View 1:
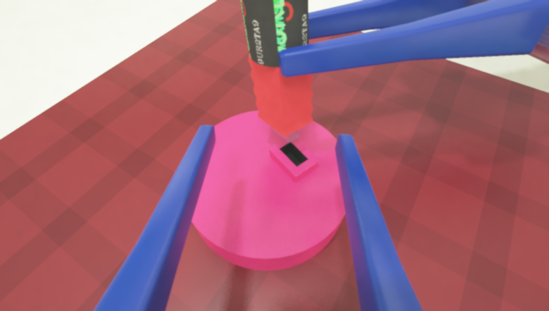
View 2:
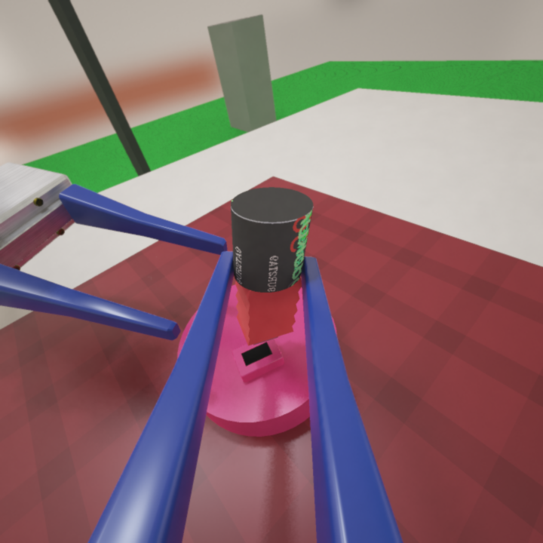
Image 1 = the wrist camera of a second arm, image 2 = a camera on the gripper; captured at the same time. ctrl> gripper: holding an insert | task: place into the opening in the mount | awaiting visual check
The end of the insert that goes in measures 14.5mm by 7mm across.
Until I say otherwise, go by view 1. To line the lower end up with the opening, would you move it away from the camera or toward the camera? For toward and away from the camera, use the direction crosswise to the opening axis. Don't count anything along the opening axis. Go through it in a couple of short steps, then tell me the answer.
View 1: lower end at [286, 134], opening at [293, 153]
View 2: lower end at [263, 336], opening at [256, 353]
Let g be the gap along the axis, d the offset away from view 1's camera, and s the offset to the right in view 1
s ≈ -5.1 mm
In view 1 it looks 10.7 mm out along the axis: 0.58 g + 0.81 d + 0.02 s = 10.7
In view 2 it looks 7.0 mm out along the axis: 0.52 g - 0.55 d - 0.65 s = 7.0
Solving: g = 12.1 mm, d = 4.7 mm
So: Toward
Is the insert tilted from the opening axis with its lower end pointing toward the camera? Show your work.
If it were straight, the insert would be seen about 39° from end-on
It's seen about 50° from end-on
Its rear end leans 50 - 39 = 11° away from the camera, so its lower end points toward the camera
So: Yes
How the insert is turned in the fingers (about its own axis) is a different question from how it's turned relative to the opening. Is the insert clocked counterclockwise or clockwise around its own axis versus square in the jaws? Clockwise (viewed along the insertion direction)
Counterclockwise
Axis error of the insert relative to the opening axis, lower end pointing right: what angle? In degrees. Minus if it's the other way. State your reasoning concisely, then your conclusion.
Lower end at [286, 134]
50 mm back along its center line: [278, 49]
If it were straight, that would be at [289, 60]
The difference has a component of 12.5 px left
At about 2.27 px/mm, that's 12.5 / 2.27 = 5.5 mm
Its rear end leans asin(5.5 / 50) = 6° that way, so its lower end points right
So: +6
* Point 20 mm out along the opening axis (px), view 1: [295, 132]
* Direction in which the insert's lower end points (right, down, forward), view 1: [0.09, 0.73, 0.68]
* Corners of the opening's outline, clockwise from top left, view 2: [240, 353], [266, 341], [272, 353], [245, 366]
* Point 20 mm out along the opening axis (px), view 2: [249, 334]
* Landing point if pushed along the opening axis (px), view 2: [267, 347]
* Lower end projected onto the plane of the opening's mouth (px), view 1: [285, 147]
